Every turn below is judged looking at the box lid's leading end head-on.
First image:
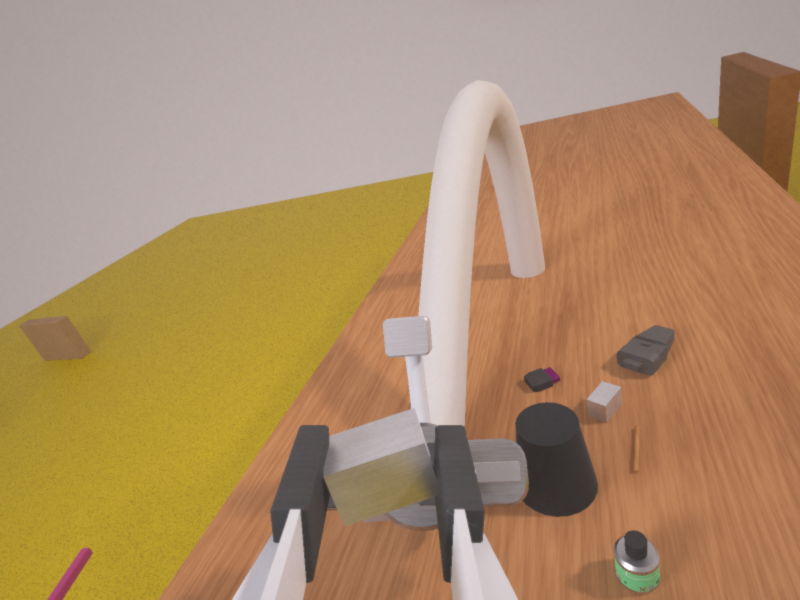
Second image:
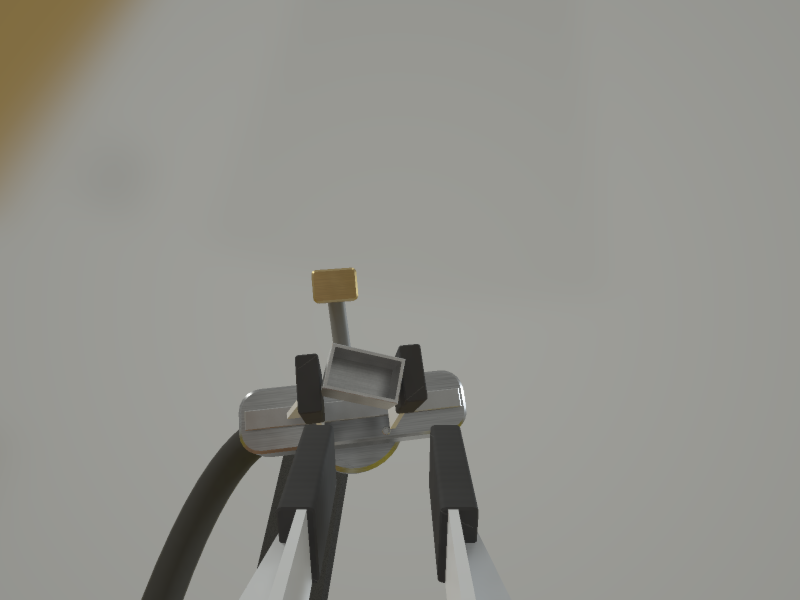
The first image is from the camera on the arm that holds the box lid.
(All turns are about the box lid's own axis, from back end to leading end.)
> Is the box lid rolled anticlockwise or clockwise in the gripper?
Clockwise
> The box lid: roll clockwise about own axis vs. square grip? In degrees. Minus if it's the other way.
17
